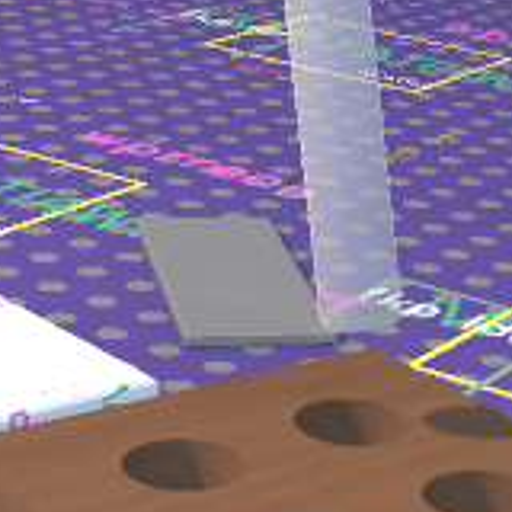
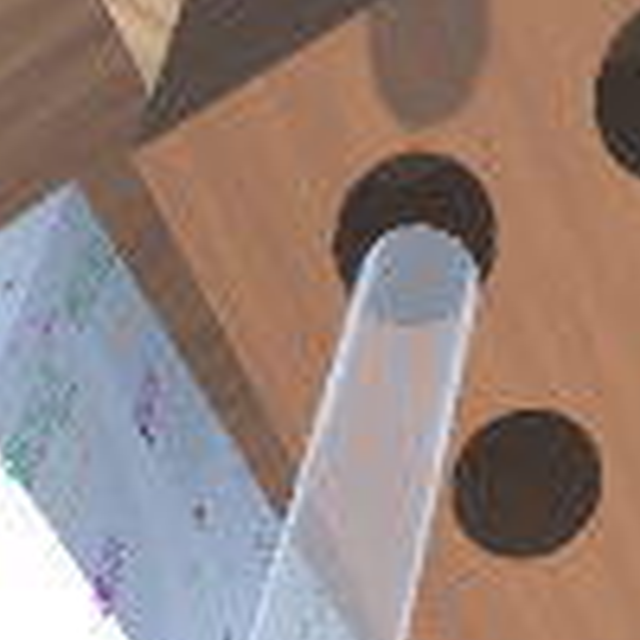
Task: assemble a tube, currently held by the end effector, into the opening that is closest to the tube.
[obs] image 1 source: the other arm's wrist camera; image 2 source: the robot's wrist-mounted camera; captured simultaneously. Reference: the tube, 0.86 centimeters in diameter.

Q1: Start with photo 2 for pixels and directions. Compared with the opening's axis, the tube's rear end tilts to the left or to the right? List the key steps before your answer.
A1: Tip at (420, 280)
30 mm back along its center line: (366, 491)
If it were straight, that would be at (436, 421)
The difference has a component of 65.2 px to the left
At about 16.26 px/mm, that's 65.2 / 16.26 = 4.0 mm
Its rear end leans asin(4.0 / 30) = 8° that way, so its tip points to the right
So: Left
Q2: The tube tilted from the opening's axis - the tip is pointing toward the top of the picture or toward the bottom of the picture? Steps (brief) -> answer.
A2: Tip at (420, 280)
30 mm back along its center line: (366, 491)
If it were straight, that would be at (436, 421)
The difference has a component of 74.5 px toward the bottom of the picture
At about 16.38 px/mm, that's 74.5 / 16.38 = 4.5 mm
Its rear end leans asin(4.5 / 30) = 9° that way, so its tip points toward the top of the picture
So: Up
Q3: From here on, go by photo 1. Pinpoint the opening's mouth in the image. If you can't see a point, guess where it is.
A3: (352, 422)
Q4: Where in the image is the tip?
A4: (361, 322)
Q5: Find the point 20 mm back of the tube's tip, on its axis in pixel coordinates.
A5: (341, 134)
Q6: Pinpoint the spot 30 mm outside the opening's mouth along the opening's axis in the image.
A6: (372, 151)
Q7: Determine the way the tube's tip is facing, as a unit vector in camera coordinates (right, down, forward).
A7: [0.09, 0.97, 0.24]
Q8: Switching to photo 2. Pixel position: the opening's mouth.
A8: (415, 241)
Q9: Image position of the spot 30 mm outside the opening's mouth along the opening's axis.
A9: (429, 365)
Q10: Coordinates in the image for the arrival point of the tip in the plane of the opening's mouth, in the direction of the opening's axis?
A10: (415, 238)
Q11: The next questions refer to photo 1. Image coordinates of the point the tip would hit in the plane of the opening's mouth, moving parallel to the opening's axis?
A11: (354, 422)
